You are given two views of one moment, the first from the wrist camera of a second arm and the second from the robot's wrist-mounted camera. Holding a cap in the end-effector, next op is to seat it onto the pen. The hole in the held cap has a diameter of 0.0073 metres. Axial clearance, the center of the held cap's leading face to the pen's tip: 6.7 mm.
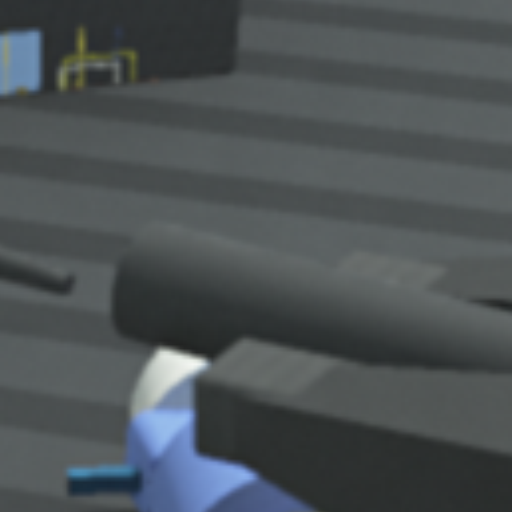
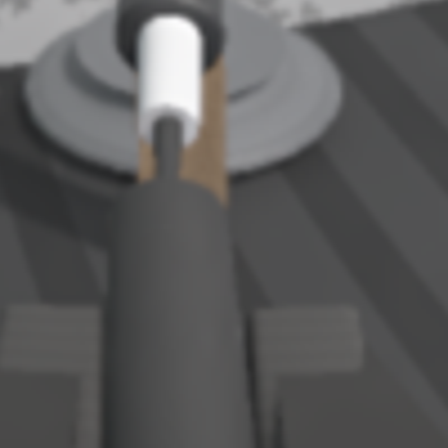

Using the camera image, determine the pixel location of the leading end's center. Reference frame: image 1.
[139, 279]

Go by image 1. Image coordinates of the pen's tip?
[68, 285]

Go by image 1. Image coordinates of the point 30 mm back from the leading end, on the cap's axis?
[478, 372]

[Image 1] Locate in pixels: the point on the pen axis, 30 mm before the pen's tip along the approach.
[388, 386]

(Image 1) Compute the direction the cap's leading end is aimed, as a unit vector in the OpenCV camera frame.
[-0.80, -0.32, 0.51]

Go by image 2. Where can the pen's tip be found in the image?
[167, 194]

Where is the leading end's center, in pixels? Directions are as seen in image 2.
[167, 218]

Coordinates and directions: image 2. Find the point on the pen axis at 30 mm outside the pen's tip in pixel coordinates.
[165, 429]

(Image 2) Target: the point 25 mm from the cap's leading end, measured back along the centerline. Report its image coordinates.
[178, 421]

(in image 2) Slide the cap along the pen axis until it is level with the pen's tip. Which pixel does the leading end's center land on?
[168, 173]

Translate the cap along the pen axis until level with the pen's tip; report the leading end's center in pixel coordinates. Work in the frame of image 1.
[71, 258]

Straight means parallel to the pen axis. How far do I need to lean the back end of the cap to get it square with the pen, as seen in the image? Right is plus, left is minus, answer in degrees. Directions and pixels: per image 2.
-2°

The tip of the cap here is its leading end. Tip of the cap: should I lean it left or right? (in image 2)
Right.

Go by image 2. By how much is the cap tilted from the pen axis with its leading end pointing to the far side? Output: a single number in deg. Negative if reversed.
1

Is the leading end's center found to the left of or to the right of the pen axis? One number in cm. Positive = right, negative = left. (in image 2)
0.01

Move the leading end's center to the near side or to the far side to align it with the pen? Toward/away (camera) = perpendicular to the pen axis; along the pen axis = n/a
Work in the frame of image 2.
far side

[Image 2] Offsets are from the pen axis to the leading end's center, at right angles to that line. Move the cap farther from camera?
Yes

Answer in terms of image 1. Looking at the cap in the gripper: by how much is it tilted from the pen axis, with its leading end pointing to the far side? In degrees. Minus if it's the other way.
-1
